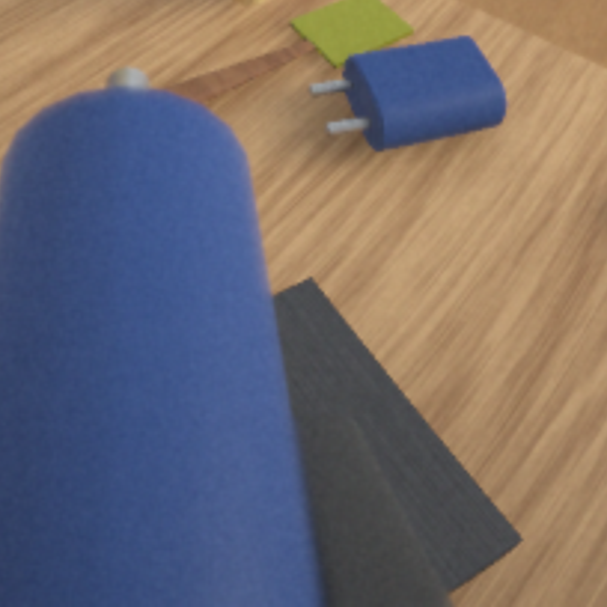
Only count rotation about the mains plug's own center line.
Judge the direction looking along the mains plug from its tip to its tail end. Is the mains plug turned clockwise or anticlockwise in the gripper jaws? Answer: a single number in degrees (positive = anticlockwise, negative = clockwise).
-2
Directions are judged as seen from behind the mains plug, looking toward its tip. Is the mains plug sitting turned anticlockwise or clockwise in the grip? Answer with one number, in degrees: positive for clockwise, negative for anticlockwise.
-2
